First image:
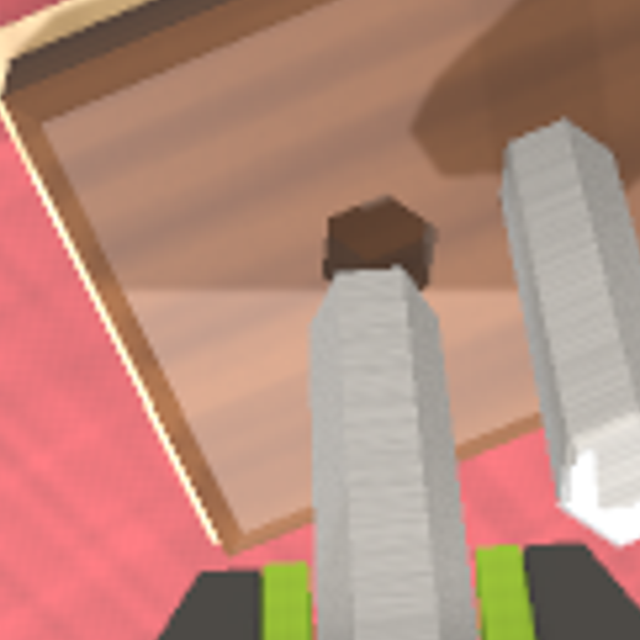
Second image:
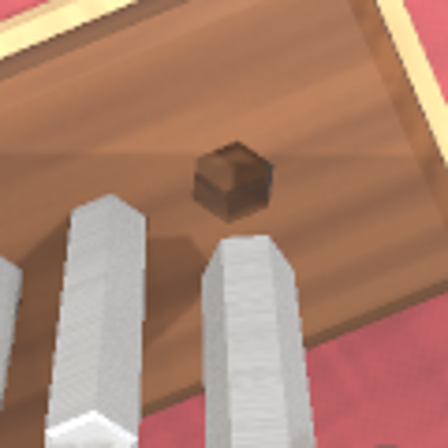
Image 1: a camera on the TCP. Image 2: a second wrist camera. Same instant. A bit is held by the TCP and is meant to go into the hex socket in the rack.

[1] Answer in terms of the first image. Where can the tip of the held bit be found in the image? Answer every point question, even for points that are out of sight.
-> [373, 320]
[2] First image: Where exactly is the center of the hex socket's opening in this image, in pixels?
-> [379, 252]
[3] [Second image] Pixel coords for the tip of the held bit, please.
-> [247, 272]
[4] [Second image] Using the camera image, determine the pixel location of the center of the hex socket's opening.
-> [233, 182]
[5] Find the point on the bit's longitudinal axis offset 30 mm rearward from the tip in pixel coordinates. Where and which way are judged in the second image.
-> [258, 422]
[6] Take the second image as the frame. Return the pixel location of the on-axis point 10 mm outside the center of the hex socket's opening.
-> [235, 220]
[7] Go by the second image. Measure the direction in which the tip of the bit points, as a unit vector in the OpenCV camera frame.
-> [-0.08, -0.32, 0.94]
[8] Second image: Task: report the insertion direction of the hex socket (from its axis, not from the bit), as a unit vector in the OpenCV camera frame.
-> [-0.08, -0.32, 0.94]
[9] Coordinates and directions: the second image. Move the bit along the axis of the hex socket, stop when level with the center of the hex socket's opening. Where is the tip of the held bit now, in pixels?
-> [242, 204]
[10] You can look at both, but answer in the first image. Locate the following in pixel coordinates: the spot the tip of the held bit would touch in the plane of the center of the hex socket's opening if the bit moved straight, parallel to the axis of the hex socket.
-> [366, 222]
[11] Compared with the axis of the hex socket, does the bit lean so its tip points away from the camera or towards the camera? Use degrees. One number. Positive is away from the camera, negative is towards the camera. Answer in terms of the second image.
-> 0
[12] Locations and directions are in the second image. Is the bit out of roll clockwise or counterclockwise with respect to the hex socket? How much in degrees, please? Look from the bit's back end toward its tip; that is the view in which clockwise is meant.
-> Clockwise, 19°
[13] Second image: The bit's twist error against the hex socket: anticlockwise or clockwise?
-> The twist error is clockwise.
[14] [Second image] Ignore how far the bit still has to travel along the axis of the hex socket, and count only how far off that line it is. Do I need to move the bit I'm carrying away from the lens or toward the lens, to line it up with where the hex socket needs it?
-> I need to move it toward the lens.
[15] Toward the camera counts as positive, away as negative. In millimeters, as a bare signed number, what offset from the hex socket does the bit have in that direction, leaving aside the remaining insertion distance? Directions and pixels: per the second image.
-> -2
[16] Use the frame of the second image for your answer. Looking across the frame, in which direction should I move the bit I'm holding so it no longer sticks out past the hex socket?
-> To the left.
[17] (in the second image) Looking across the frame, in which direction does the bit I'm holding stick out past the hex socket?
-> To the right.
